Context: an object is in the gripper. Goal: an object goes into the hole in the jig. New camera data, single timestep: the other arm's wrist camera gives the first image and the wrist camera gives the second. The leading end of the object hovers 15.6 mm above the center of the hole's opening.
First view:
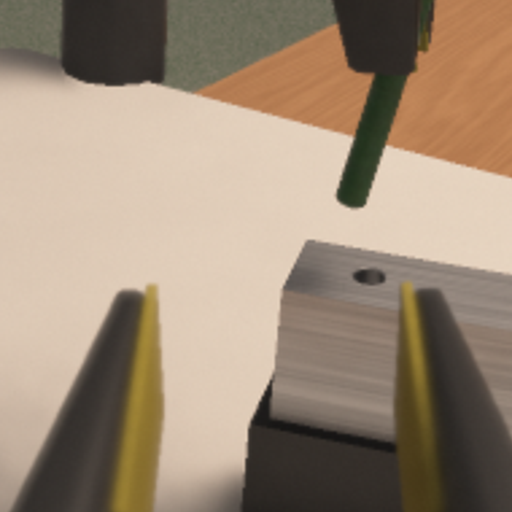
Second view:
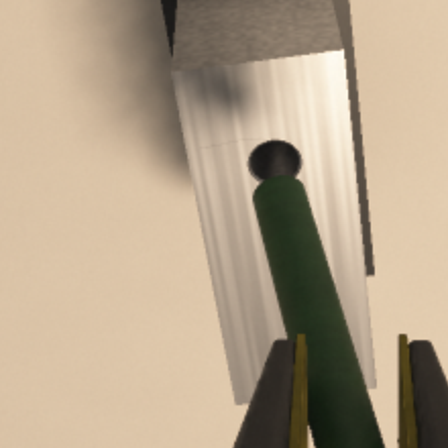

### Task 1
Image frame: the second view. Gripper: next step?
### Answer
Tilt the object's back end 8 degrees to the left and 10 degrees nearer to the camera, pivoting on its tip. Shift the object 5.8 mm further from the camera. Then push it straight in.

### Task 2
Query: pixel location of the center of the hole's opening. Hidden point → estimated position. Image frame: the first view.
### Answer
(369, 275)

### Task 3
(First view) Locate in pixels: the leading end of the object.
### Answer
(349, 203)

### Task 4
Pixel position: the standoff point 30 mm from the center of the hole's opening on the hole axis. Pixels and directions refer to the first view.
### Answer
(385, 143)

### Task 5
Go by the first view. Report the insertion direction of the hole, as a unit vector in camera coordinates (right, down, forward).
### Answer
[-0.04, 0.94, 0.33]

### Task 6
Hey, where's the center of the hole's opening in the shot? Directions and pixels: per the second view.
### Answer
(274, 163)

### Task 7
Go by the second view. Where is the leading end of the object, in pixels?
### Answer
(277, 191)

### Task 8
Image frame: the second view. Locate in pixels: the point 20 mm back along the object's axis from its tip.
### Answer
(313, 318)

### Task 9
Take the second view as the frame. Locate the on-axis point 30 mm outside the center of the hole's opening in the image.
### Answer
(287, 306)

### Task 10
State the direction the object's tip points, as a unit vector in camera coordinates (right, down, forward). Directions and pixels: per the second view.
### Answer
[-0.19, -0.63, 0.76]

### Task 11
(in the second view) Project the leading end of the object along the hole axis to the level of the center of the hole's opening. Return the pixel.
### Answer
(272, 126)

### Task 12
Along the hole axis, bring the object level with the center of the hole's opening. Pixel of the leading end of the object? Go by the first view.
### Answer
(342, 270)

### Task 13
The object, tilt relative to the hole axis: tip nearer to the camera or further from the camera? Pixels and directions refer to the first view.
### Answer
Nearer
